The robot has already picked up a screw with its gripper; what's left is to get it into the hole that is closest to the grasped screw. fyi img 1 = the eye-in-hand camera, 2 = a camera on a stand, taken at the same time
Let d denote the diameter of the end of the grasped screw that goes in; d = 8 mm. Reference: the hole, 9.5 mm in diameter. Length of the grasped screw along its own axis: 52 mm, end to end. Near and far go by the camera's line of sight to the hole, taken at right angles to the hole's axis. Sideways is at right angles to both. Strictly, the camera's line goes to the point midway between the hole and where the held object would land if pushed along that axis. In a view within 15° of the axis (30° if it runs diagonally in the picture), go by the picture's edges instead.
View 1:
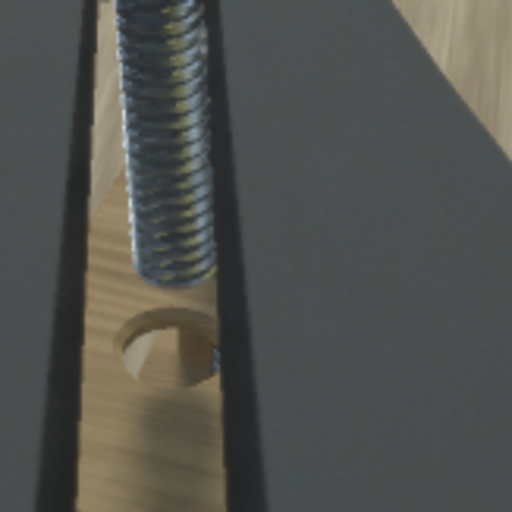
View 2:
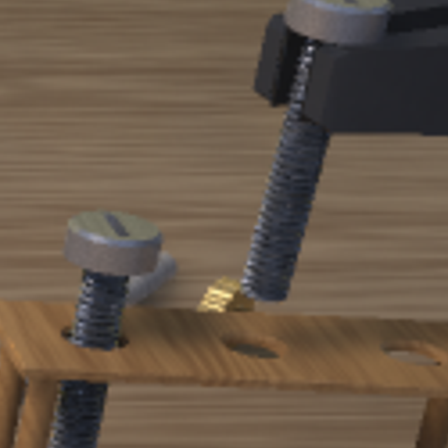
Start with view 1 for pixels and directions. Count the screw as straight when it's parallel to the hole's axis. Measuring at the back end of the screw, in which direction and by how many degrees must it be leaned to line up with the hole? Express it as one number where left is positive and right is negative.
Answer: -3°
